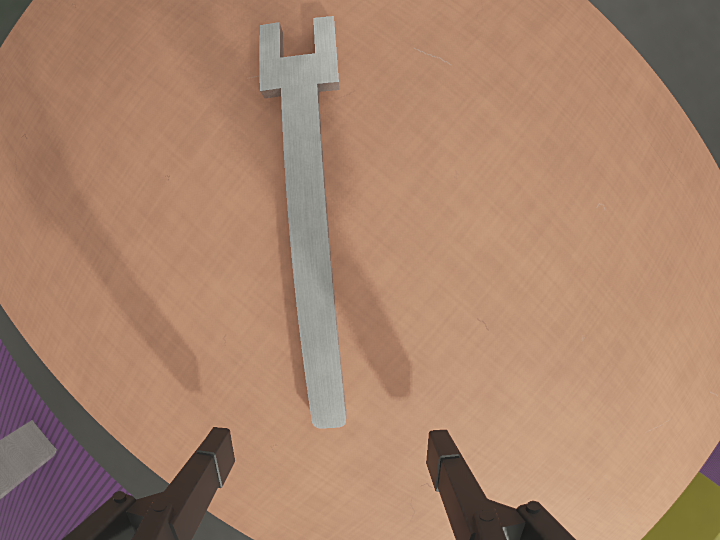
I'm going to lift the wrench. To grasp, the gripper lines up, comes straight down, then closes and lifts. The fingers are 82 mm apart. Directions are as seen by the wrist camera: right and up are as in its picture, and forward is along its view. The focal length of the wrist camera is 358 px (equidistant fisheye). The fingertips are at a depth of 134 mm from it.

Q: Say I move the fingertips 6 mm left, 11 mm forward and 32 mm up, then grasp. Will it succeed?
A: Yes.

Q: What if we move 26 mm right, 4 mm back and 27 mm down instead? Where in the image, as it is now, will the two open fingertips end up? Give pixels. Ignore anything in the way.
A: [295, 506] and [481, 497]

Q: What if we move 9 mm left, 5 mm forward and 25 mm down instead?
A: [224, 484] and [402, 489]
